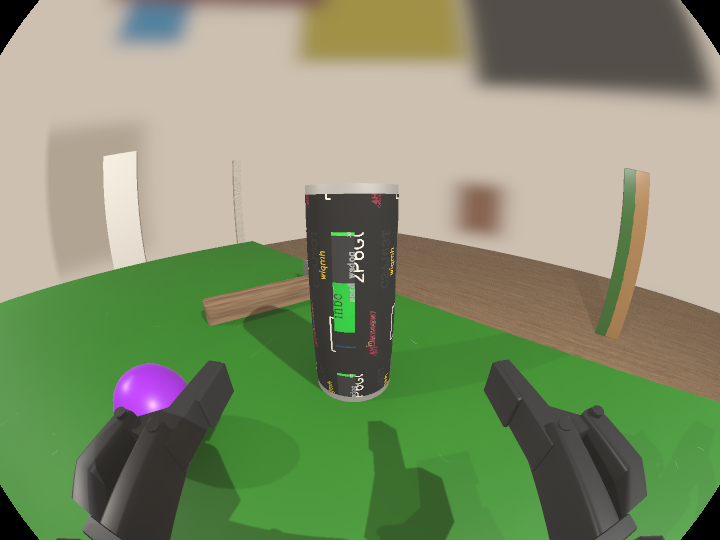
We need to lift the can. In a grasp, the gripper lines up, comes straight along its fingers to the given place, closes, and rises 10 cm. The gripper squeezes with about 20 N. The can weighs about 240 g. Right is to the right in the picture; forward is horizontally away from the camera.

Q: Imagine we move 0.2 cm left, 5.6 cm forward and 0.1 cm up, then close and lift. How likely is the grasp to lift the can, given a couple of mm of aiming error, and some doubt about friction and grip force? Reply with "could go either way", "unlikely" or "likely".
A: unlikely
